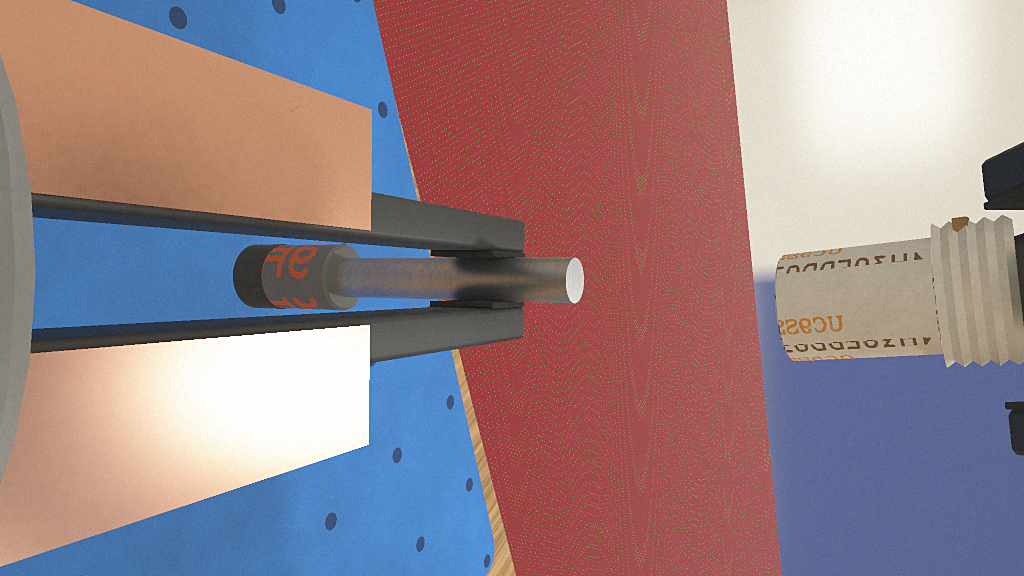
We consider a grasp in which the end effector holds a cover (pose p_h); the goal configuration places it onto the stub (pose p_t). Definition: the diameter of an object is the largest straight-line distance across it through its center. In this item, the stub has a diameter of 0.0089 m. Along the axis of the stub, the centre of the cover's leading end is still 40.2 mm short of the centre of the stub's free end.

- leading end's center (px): [789, 307]
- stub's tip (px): [575, 280]
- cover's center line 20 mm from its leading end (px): [918, 297]
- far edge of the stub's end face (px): [583, 280]
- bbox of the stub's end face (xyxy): [565, 257, 583, 303]
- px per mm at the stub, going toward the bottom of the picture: 5.1
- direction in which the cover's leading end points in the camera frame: [-0.84, 0.10, 0.53]
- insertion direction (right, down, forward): [-0.89, -0.02, 0.46]
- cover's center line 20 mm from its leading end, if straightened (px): [919, 311]
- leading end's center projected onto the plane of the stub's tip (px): [573, 302]

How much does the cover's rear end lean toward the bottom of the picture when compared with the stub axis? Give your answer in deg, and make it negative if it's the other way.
-6.5

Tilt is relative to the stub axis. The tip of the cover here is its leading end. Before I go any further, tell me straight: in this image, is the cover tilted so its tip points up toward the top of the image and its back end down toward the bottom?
No

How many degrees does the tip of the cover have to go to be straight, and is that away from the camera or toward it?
4.8°, toward the camera
